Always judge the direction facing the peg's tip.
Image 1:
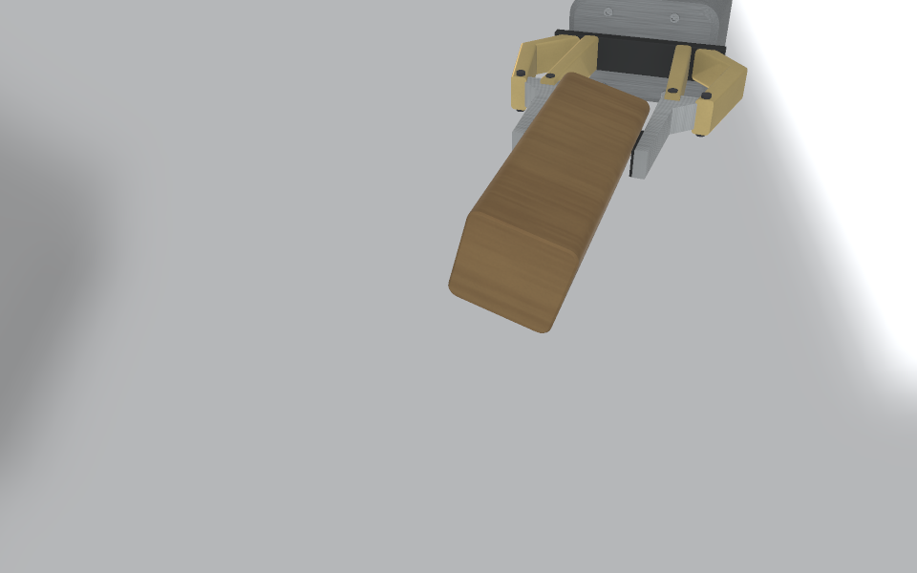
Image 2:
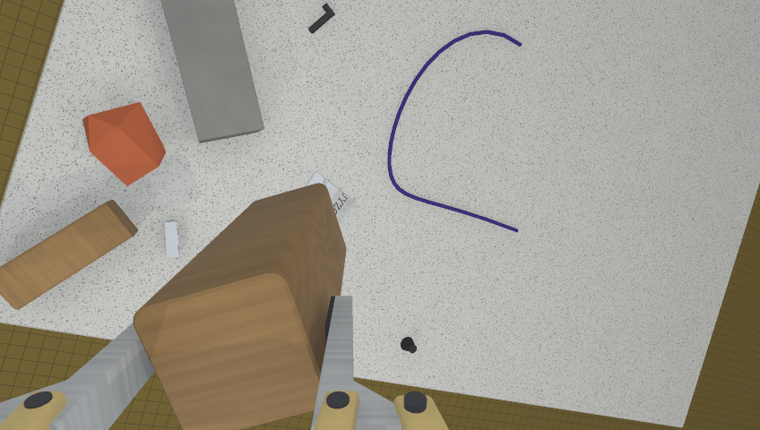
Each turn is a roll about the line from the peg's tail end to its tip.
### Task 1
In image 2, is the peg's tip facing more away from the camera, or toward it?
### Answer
away
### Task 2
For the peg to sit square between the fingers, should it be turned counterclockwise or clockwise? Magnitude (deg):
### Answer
counterclockwise, 16°
